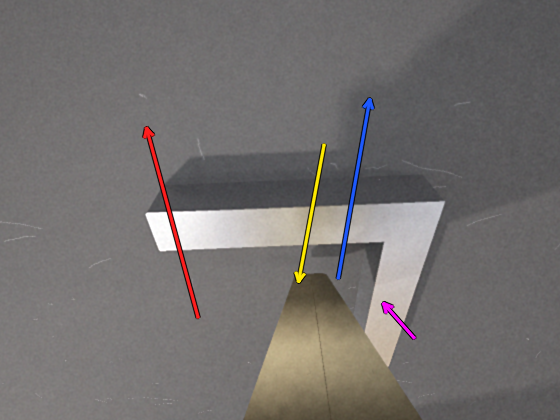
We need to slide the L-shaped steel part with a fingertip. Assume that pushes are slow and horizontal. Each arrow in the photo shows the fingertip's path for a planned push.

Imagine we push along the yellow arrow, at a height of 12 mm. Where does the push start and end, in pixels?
From (324, 144) to (298, 281)

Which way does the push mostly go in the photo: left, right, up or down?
down

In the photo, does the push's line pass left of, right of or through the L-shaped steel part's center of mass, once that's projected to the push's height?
Left of it

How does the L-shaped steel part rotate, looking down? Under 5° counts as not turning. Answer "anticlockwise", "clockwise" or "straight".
anticlockwise
